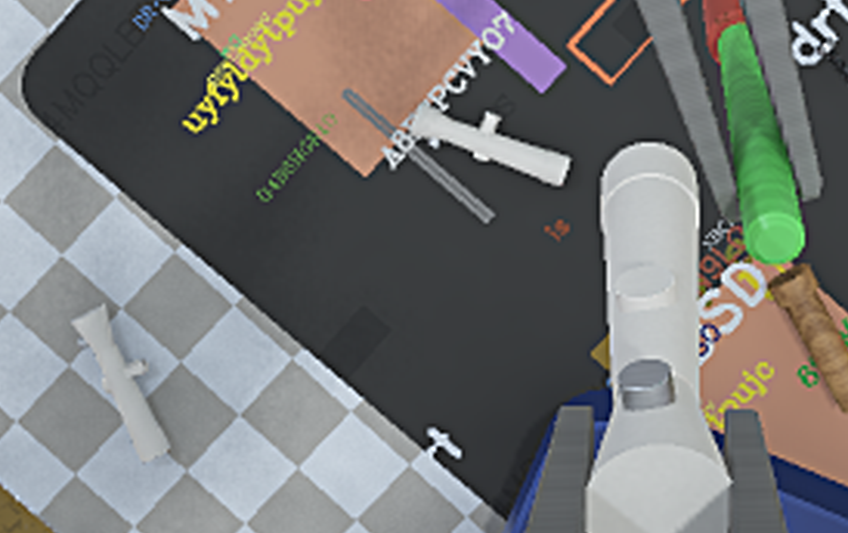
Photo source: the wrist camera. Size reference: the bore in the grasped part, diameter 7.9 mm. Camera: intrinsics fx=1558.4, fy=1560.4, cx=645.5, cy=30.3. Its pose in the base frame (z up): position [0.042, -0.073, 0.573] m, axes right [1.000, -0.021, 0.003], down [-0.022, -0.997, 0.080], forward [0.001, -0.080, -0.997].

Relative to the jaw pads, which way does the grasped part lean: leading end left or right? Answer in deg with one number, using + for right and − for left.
-2
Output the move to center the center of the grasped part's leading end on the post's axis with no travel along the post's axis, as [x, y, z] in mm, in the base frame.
[15.1, -8.1, -2.5]
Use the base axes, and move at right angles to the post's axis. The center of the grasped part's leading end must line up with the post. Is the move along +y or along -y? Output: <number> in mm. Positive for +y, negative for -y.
-8
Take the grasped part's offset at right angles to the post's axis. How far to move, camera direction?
10 mm away from the camera.
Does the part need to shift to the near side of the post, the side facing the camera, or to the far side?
far
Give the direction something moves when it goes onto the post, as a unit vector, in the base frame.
[0.00, 0.30, -0.95]
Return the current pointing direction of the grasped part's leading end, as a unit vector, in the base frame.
[0.00, 0.30, -0.95]
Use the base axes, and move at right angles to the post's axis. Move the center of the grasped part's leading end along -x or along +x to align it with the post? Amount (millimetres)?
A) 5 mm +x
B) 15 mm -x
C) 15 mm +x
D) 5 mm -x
C
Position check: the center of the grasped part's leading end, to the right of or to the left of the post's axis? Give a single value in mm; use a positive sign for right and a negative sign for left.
-14
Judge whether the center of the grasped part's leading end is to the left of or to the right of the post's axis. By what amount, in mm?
14 mm left
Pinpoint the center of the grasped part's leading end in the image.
[649, 184]
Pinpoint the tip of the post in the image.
[775, 244]
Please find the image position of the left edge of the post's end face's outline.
[755, 246]
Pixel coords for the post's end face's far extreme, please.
[776, 261]
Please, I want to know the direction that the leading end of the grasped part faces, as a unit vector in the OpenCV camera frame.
[-0.01, -0.37, 0.93]
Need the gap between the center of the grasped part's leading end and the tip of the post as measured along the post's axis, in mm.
0
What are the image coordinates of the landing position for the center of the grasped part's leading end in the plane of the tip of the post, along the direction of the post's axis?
[649, 183]
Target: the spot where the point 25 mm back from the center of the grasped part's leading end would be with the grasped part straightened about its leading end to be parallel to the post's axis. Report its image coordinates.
[651, 297]
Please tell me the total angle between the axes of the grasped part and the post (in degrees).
0
